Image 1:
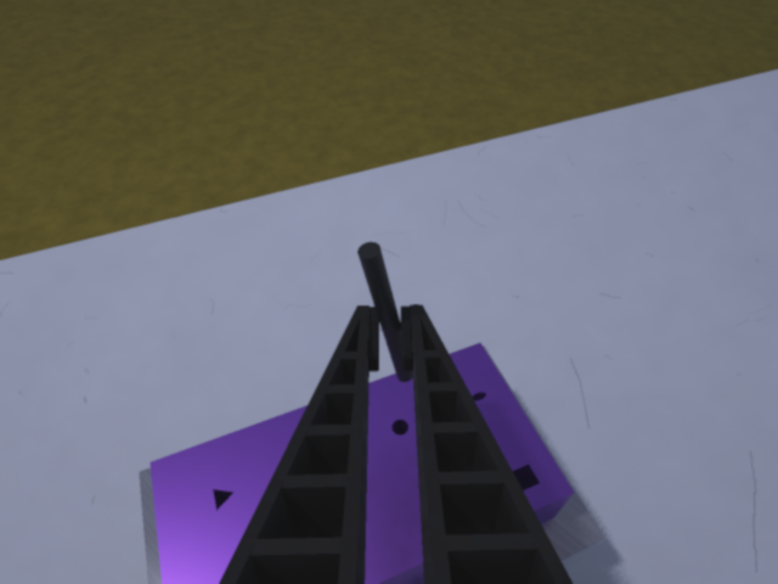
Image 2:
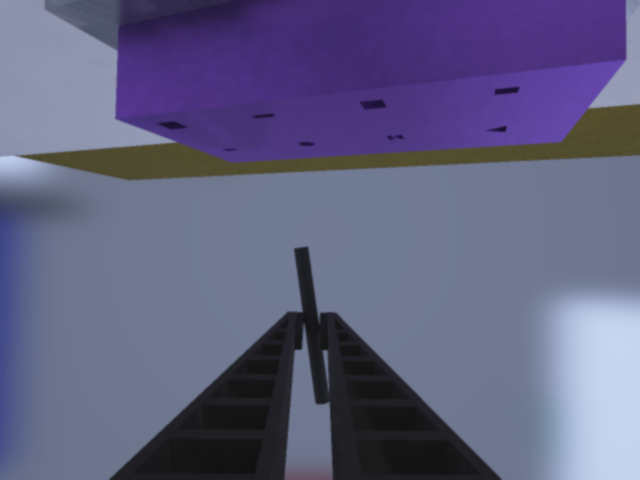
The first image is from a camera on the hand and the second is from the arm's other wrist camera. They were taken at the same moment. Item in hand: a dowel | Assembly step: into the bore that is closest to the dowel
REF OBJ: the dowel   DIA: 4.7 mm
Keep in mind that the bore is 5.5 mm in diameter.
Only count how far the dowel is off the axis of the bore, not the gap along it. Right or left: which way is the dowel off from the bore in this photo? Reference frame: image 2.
It's off to the left.
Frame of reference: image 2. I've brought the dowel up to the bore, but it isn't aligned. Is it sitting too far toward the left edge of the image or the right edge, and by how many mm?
The left edge, 1.2 mm
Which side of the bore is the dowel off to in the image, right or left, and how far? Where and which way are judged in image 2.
Left, 1.2 mm
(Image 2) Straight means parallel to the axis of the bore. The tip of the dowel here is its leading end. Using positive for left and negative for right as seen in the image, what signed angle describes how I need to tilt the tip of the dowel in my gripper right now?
-9°
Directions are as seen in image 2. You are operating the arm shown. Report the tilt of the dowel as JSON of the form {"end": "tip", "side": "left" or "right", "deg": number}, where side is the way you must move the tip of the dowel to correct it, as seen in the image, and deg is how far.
{"end": "tip", "side": "right", "deg": 9}
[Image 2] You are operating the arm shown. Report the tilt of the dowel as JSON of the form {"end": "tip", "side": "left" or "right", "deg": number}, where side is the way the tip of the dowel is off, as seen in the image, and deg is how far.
{"end": "tip", "side": "left", "deg": 9}
